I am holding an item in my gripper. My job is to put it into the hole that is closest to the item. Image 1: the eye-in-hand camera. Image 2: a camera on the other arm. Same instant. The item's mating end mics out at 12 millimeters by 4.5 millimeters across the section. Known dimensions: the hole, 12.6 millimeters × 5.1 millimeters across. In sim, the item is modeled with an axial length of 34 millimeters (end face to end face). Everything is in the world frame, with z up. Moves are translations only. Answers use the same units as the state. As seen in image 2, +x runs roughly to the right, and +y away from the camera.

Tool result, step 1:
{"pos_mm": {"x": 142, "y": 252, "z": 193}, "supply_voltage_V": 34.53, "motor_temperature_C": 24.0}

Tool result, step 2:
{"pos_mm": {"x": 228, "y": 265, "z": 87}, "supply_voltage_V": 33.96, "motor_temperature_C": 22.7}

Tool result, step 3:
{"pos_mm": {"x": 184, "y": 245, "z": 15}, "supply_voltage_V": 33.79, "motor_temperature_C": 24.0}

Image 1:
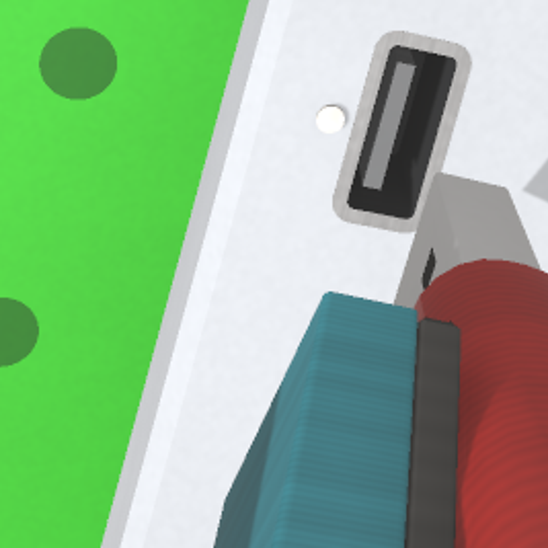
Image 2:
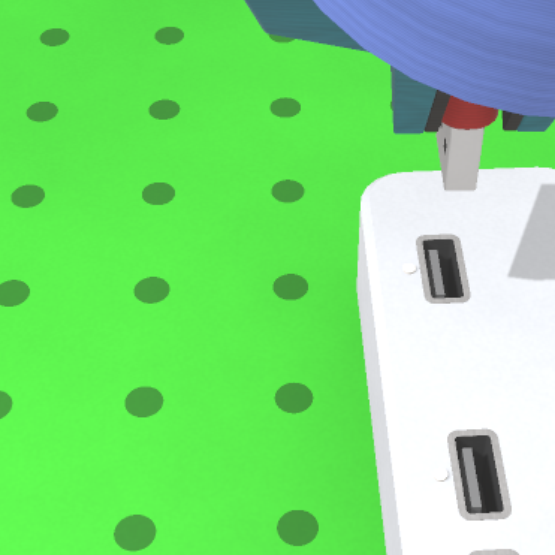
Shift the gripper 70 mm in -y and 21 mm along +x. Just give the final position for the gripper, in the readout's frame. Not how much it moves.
{"x": 205, "y": 175, "z": 15}

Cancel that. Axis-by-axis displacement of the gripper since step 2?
{"x": -44, "y": -20, "z": -72}
